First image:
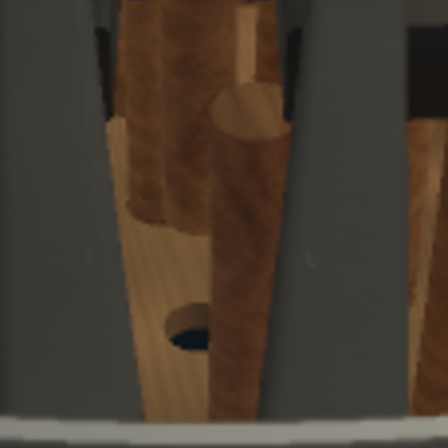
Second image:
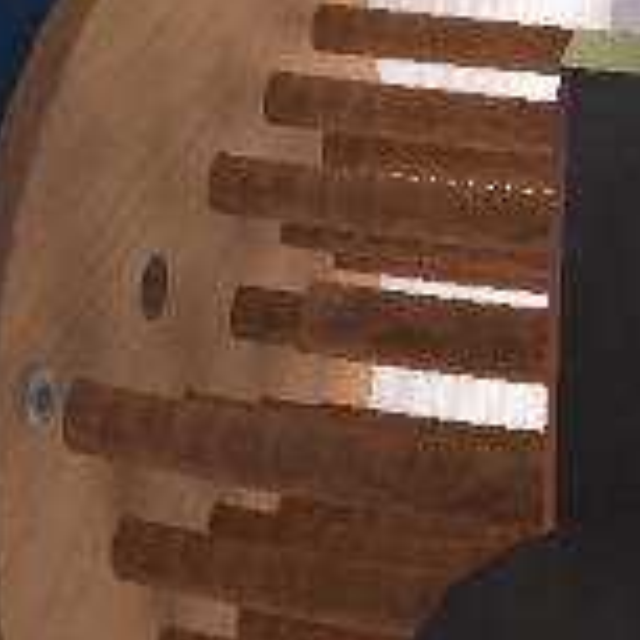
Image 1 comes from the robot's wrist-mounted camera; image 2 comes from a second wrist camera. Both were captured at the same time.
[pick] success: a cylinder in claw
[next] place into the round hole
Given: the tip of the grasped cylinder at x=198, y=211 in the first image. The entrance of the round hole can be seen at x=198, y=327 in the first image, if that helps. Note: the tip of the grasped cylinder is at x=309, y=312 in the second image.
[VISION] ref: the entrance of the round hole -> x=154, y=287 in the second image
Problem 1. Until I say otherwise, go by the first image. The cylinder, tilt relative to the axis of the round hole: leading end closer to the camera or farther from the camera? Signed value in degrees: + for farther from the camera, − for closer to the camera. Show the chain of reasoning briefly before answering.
Leading end at x=198, y=211
20 mm back along its center line: x=198, y=77
If it were straight, that would be at x=199, y=77
The difference has a component of 0.1 px closer to the camera
At about 5.93 px/mm, that's 0.1 / 5.93 = 0.0 mm
Its rear end leans asin(0.0 / 20) = 0° that way
=> 0
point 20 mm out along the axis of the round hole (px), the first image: x=198, y=213
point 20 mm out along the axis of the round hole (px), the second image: x=307, y=312
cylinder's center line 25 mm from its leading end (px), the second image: x=518, y=339
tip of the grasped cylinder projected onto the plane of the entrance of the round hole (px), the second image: x=154, y=287
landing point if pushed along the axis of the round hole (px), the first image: x=198, y=327
